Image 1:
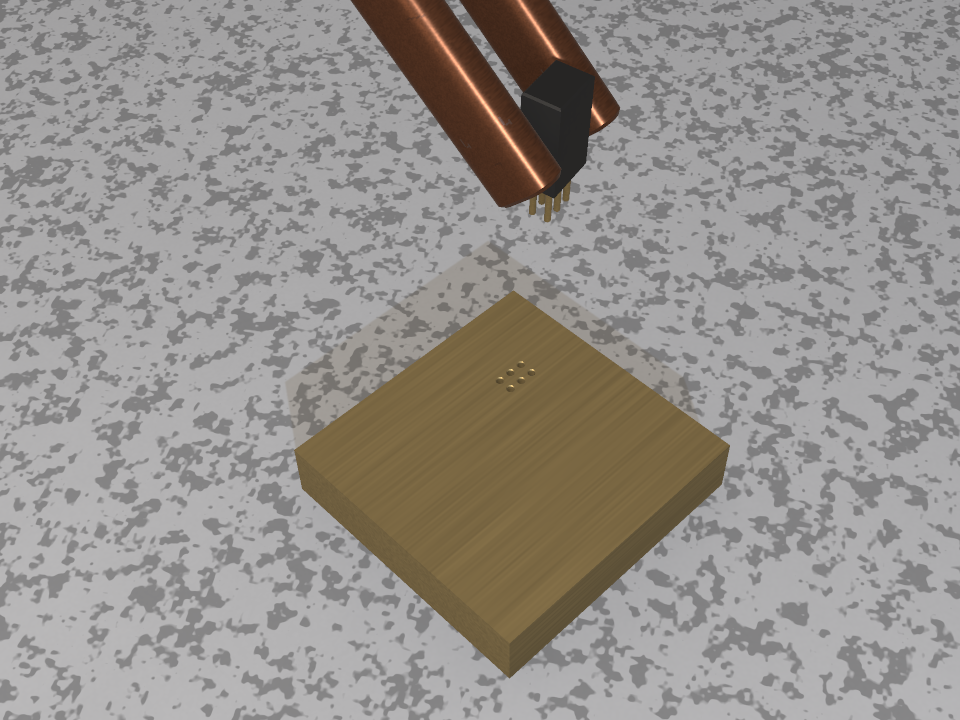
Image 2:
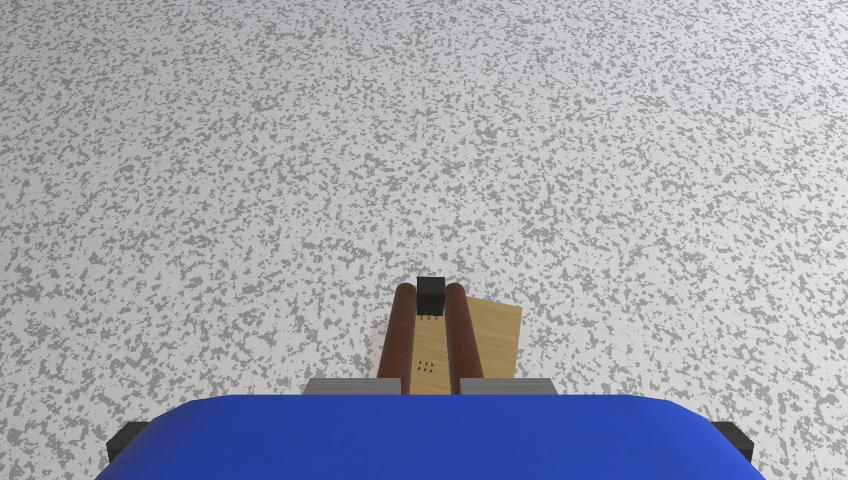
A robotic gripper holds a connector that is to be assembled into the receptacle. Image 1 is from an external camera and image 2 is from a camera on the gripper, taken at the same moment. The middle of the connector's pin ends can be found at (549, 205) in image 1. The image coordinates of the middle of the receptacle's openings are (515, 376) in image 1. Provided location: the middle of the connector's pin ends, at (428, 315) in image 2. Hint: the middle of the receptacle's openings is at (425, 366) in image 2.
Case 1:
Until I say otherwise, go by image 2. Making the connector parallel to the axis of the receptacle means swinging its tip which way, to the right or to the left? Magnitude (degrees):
Right, 1°

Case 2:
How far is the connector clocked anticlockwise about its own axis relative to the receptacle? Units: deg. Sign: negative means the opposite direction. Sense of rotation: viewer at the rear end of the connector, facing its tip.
12

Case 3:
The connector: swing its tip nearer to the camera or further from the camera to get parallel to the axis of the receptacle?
Further

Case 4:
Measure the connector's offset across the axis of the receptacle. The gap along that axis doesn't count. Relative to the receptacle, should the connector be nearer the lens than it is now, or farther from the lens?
Nearer

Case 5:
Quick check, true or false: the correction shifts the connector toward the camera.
True

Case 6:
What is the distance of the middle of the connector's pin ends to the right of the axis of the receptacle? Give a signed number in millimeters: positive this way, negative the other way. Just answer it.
0.8

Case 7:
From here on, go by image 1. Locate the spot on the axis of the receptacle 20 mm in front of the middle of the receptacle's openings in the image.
(516, 295)

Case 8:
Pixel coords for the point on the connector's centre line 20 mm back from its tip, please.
(557, 97)

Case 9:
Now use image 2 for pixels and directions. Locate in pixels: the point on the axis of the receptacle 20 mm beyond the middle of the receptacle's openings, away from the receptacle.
(425, 352)

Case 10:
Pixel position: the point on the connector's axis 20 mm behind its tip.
(430, 288)

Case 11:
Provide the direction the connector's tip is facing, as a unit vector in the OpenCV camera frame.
[-0.03, 0.54, 0.84]

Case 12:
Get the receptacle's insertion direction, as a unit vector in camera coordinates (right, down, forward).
[-0.02, 0.50, 0.86]

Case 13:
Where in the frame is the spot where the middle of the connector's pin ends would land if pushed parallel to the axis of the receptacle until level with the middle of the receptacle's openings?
(427, 352)

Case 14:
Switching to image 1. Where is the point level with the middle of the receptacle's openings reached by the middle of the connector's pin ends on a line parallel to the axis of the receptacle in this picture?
(543, 395)

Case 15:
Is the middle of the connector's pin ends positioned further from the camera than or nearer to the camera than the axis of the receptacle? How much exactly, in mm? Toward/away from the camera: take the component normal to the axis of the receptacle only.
Nearer, 4.0 mm

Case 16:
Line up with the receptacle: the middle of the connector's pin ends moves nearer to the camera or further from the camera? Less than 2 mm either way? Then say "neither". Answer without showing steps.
Further
